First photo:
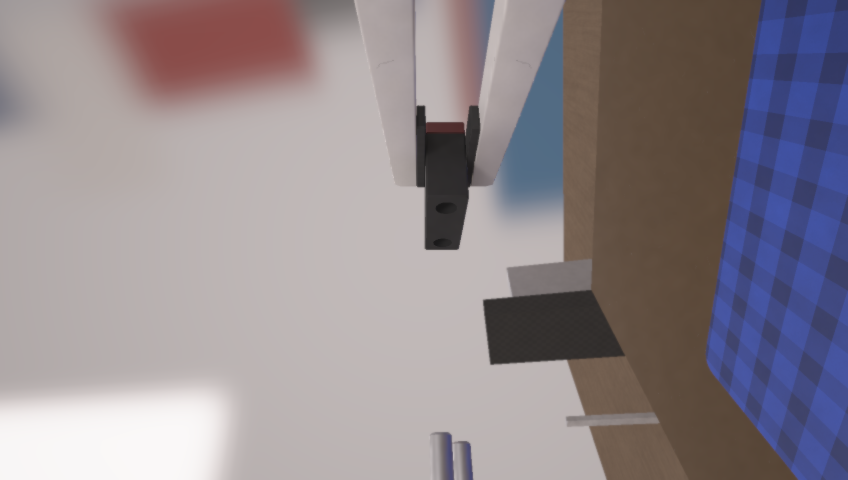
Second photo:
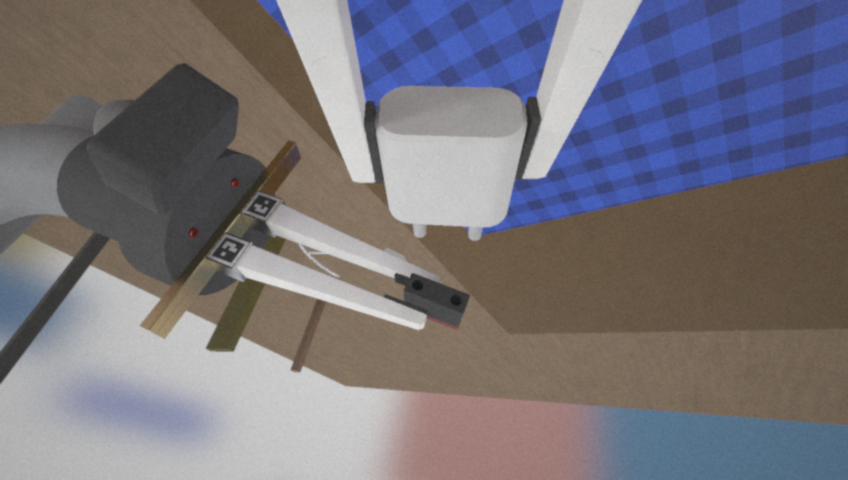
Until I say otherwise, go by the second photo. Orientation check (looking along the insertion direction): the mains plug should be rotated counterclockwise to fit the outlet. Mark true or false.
False
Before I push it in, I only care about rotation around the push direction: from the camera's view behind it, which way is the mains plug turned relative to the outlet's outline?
Counterclockwise
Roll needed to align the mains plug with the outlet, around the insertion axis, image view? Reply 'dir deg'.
cw 17
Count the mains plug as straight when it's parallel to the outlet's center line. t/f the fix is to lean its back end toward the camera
true
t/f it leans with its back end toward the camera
false
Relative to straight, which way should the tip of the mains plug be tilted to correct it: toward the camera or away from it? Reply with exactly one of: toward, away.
away
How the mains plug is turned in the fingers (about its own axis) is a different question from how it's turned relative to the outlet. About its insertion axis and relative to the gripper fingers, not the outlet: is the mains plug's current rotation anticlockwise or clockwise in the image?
clockwise
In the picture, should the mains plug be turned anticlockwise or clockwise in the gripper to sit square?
anticlockwise
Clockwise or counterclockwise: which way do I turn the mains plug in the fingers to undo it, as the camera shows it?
counterclockwise
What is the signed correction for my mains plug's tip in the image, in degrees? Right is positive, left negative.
-5°
